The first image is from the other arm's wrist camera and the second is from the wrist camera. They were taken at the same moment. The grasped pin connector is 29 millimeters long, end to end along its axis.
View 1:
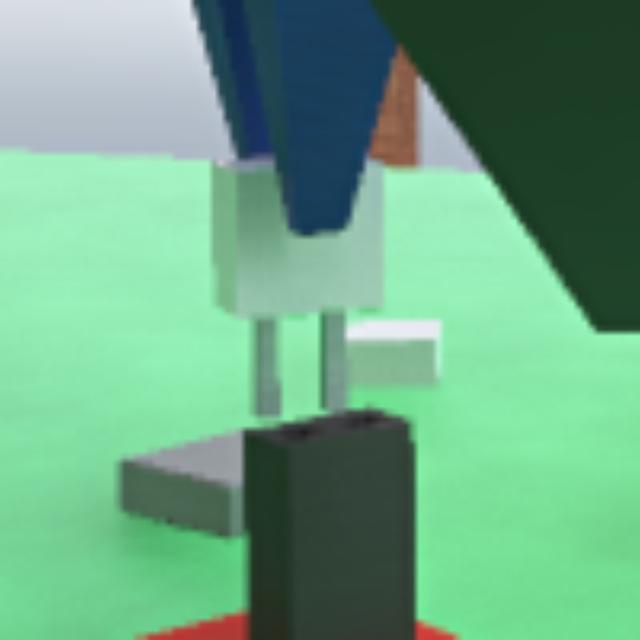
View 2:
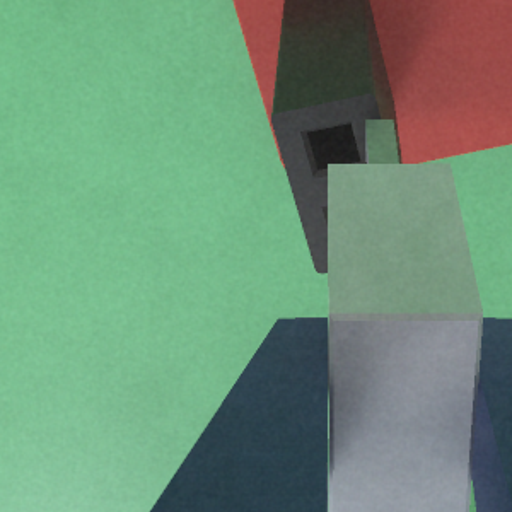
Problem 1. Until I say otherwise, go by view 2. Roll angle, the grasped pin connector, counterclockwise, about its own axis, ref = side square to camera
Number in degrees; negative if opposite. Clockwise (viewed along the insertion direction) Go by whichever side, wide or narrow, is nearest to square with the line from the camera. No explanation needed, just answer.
-6

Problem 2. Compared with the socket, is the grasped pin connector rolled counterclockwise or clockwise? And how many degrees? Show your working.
Across its tip, its midline runs from (364, 171) to (391, 171)
Matched to the socket, that would run from (365, 174) to (391, 168)
So it's rolled about 13° clockwise
So: Clockwise, 13°

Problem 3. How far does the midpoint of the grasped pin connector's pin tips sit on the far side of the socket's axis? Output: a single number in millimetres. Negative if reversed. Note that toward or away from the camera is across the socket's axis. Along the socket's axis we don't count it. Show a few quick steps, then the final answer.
View 2: tip at (378, 171), socket at (344, 187)
View 1: tip at (300, 413), socket at (329, 425)
Let g be the gap along the axis, d the offset away from view 2's camera, and s the offset to the right in view 2
s ≈ 3.1 mm
In view 2 it looks -1.3 mm out along the axis: 0.54 g + 0.84 d - 0.03 s = -1.3
In view 1 it looks 1.5 mm out along the axis: 0.97 g + 0.09 d + 0.22 s = 1.5
Solving: g = 1.0 mm, d = -2.1 mm
So: -2.1
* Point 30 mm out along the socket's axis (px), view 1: (325, 164)
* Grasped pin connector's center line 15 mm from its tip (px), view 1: (298, 284)
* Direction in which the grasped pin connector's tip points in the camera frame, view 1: [-0.01, 0.99, 0.14]
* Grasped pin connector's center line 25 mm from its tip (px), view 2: (397, 379)
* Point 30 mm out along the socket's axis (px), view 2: (351, 454)
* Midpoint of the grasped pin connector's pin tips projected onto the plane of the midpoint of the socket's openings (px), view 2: (377, 165)
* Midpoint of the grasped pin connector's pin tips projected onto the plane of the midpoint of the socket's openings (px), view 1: (300, 422)

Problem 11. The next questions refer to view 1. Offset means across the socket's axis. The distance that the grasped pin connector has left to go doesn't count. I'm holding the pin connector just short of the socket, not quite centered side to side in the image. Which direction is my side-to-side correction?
Rightward.

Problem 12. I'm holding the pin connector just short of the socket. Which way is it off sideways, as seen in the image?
Left.

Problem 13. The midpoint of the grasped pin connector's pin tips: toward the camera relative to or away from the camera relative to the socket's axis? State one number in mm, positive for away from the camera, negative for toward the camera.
2.0

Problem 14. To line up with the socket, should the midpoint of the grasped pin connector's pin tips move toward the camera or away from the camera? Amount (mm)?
Toward, 2.0 mm
